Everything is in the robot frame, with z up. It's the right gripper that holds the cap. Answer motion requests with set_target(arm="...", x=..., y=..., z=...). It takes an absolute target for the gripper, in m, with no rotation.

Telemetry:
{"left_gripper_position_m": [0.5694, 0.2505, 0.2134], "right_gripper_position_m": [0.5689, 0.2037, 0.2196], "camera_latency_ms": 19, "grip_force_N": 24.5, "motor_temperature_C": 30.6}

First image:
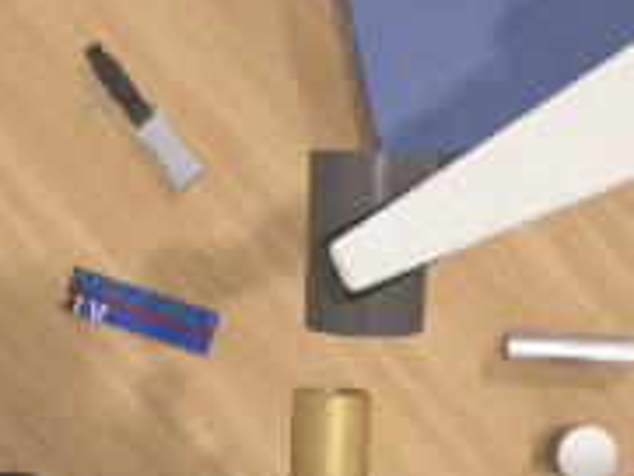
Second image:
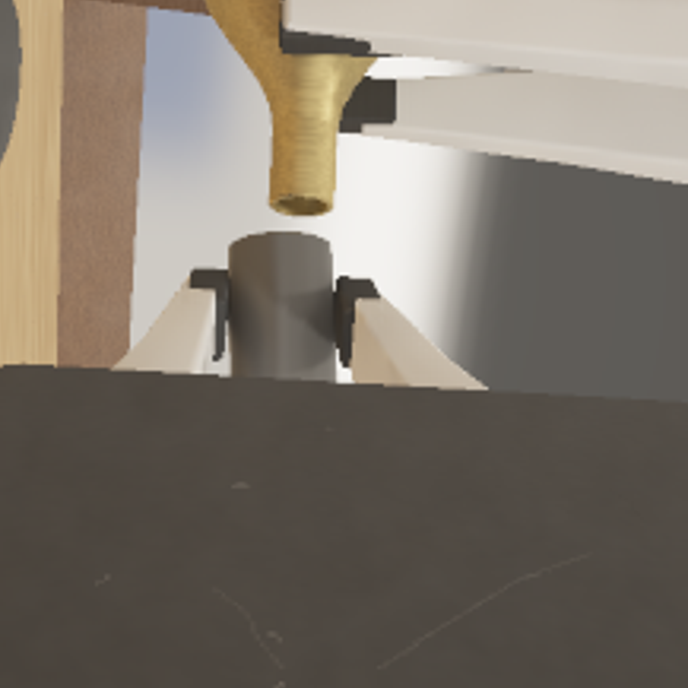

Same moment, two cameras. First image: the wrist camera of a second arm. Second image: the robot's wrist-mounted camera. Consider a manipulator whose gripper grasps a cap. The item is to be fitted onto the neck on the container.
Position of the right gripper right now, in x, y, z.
[0.5689, 0.2037, 0.2196]
